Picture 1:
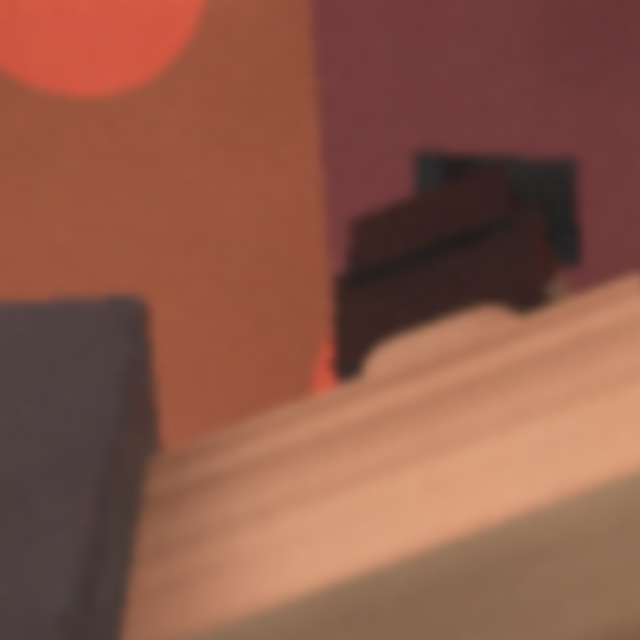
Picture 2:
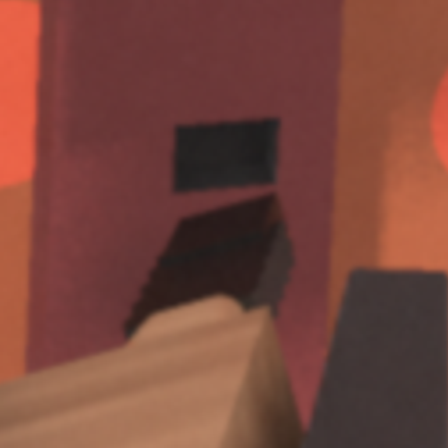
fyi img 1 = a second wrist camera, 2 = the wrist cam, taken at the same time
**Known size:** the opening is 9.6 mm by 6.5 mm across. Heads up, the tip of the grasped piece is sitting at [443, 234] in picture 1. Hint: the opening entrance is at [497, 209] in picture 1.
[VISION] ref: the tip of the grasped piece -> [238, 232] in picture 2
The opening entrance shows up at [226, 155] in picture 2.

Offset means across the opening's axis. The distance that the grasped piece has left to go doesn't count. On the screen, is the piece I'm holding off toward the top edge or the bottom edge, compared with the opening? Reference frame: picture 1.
top

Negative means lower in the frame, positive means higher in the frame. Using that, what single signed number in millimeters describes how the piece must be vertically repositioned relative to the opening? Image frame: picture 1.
-2.6 mm

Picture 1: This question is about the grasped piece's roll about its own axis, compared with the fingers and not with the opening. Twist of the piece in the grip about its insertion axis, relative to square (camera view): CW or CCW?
CCW

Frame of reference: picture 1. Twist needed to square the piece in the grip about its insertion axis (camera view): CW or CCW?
CW

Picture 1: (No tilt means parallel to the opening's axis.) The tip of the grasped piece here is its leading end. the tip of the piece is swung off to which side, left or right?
left

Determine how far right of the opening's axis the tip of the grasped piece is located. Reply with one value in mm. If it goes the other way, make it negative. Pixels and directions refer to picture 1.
+0.4

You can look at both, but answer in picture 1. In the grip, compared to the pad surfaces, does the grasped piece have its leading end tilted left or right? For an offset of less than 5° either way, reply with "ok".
ok

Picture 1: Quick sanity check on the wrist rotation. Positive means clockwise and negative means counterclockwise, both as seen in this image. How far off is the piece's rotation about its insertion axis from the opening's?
-18.3°
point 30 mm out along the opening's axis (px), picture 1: [320, 416]
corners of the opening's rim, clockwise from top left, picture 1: [411, 150], [577, 157], [582, 268], [418, 259]
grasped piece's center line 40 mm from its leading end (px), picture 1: [461, 558]
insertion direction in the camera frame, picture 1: [0.26, -0.35, 0.90]
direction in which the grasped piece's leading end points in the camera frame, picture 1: [-0.06, -0.35, 0.93]
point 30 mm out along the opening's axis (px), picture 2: [283, 297]
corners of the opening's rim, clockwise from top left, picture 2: [174, 125], [280, 116], [277, 184], [171, 194]
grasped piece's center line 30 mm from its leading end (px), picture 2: [164, 407]
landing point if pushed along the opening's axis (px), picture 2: [219, 182]
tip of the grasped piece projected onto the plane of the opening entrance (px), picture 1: [503, 166]
